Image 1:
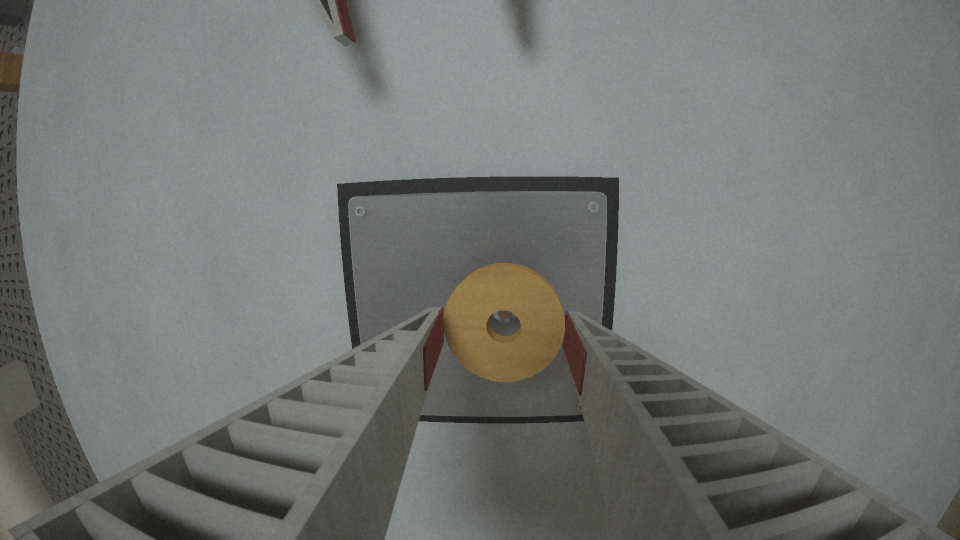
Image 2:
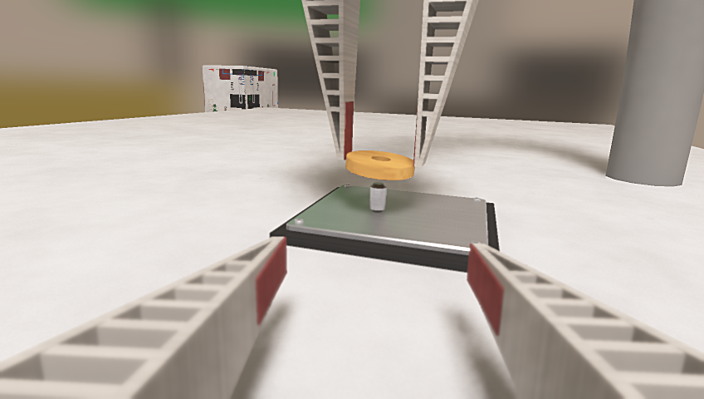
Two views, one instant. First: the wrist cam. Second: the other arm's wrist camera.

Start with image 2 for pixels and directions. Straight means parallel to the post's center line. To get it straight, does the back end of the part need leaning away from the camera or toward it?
Away from the camera
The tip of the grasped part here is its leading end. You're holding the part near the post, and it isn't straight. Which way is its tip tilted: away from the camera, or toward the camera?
away
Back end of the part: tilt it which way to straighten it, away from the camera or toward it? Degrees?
Away from the camera, 4°
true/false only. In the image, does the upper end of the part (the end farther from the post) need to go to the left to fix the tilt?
true
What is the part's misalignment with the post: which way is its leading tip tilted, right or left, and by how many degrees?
Left, 4 degrees
